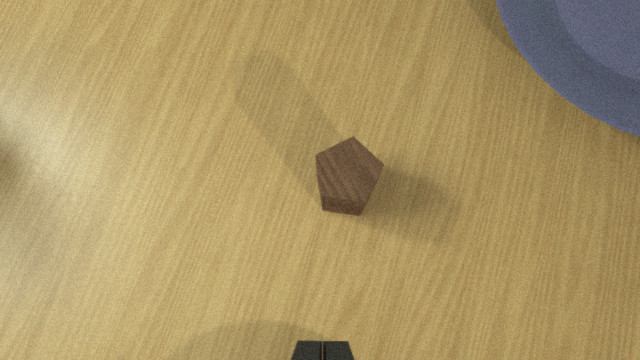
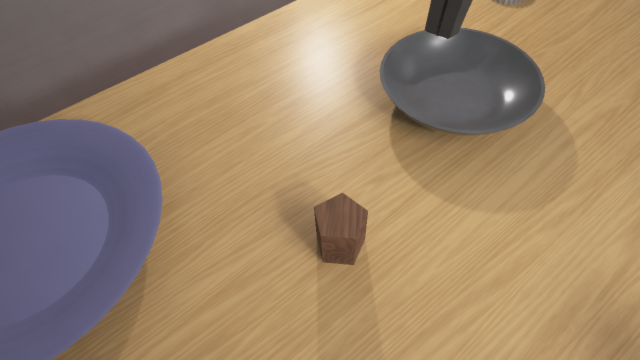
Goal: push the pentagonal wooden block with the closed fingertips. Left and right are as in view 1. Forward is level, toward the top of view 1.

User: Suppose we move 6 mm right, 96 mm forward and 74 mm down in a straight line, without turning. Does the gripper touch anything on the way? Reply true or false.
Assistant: false
